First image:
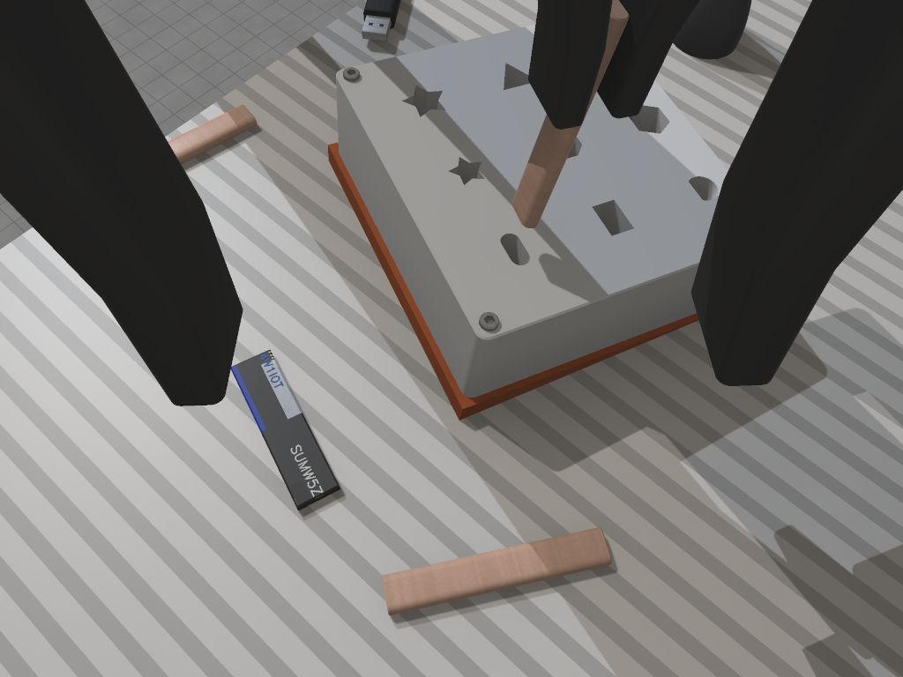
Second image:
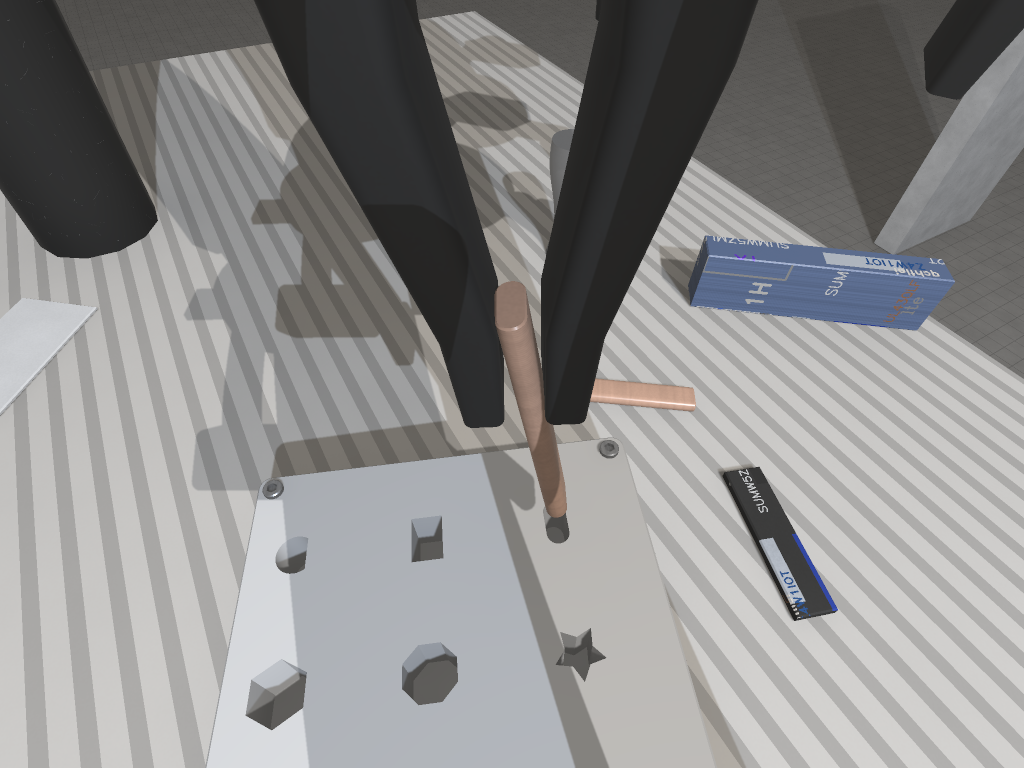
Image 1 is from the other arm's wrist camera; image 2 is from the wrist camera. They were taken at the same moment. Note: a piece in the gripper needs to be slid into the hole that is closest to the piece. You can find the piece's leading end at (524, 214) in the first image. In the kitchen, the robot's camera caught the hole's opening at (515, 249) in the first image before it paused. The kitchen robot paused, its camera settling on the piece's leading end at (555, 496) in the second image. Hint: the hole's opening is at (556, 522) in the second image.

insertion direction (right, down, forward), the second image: [0.04, 0.64, 0.77]
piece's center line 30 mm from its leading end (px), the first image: (553, 143)
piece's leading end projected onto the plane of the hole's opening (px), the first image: (515, 246)

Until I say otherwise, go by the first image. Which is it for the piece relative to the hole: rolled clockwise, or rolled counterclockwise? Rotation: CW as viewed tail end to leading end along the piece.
clockwise

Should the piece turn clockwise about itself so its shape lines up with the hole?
no
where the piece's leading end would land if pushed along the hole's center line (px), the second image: (554, 524)

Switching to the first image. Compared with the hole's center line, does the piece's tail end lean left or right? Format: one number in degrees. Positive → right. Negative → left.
5
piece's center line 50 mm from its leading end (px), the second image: (530, 388)
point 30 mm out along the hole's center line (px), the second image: (558, 470)

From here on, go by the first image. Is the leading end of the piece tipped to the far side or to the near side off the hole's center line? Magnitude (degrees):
near side, 5°

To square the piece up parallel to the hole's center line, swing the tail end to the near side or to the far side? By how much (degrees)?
near side, 5°

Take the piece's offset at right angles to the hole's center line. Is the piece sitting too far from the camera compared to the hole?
Yes

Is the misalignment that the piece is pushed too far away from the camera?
Yes
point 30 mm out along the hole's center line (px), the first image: (531, 189)
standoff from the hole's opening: 17.2 mm
